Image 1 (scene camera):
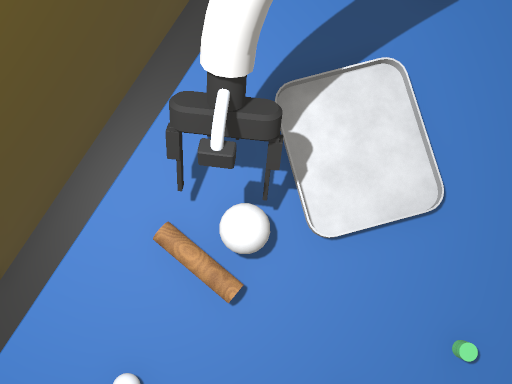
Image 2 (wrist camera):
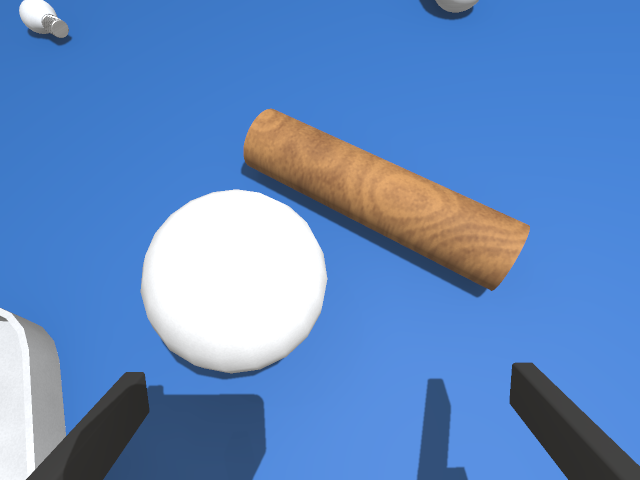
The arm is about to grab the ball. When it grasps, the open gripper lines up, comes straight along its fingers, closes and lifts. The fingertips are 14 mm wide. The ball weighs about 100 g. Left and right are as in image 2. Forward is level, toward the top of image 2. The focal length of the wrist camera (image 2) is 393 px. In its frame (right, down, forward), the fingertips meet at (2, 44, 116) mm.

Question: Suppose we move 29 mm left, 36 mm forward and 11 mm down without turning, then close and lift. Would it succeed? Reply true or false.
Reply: true

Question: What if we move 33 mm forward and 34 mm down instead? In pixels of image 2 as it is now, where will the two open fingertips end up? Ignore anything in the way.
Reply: (198, 319) and (458, 313)

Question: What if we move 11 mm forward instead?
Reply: (155, 355) and (502, 346)

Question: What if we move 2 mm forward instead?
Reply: (149, 385) and (508, 376)

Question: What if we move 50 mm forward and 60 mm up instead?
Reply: (86, 117) and (566, 102)
